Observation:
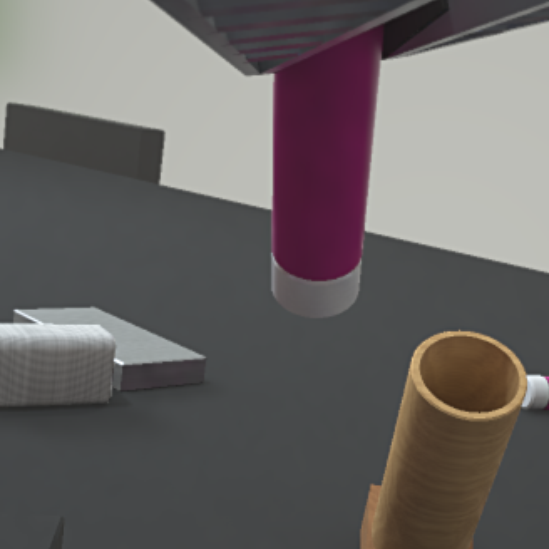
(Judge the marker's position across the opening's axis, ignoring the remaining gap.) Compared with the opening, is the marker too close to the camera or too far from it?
Too close
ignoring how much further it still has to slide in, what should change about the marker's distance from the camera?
make it farther
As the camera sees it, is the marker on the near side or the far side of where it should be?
the near side
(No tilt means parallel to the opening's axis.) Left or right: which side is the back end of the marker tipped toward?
Left
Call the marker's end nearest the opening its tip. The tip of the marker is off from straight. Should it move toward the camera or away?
toward
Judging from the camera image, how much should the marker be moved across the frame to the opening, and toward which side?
32 mm toward the right
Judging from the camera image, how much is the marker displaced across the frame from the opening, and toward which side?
32 mm toward the left
